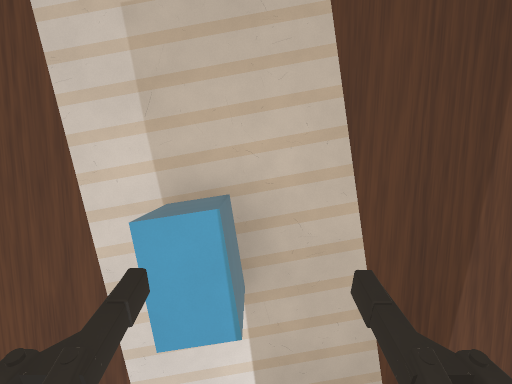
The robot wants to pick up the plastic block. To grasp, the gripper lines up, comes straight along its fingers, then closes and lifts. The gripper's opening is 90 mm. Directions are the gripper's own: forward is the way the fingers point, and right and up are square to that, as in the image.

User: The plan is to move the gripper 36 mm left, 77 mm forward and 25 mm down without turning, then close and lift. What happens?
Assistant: It's held firmly, and lifts cleanly.
